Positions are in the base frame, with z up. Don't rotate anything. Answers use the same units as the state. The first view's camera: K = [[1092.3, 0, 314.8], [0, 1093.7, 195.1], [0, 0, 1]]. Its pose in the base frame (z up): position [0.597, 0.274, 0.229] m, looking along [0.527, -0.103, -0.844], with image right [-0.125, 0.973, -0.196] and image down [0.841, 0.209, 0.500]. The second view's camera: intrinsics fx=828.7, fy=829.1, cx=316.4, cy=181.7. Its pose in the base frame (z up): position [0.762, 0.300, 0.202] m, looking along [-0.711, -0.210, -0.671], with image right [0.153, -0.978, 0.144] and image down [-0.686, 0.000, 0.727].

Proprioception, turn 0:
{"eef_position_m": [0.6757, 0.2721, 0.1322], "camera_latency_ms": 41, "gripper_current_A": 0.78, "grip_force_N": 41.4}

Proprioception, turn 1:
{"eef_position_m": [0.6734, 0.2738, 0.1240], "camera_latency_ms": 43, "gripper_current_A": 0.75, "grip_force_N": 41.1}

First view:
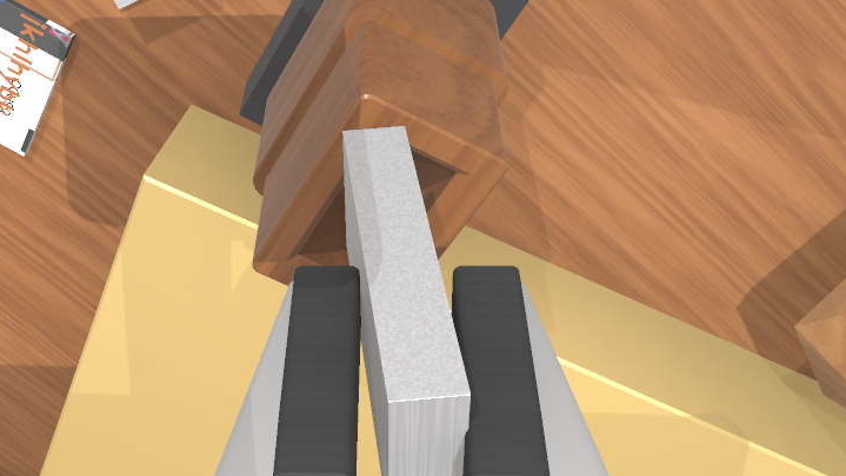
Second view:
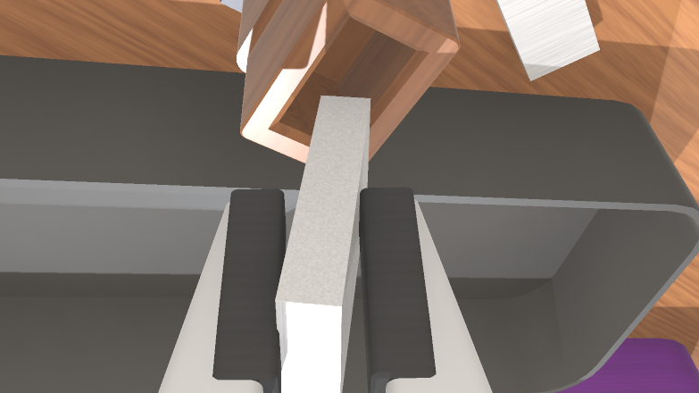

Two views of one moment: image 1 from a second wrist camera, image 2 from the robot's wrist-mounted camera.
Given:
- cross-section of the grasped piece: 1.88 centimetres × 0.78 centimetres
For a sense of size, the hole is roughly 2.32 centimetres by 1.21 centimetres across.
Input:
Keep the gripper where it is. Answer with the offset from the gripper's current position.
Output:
[0.0000, 0.0000, 0.0000]

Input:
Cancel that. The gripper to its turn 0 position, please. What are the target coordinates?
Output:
[0.6757, 0.2721, 0.1322]

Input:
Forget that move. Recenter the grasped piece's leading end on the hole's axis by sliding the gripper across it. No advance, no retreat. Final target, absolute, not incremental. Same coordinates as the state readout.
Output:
[0.6813, 0.2749, 0.1234]
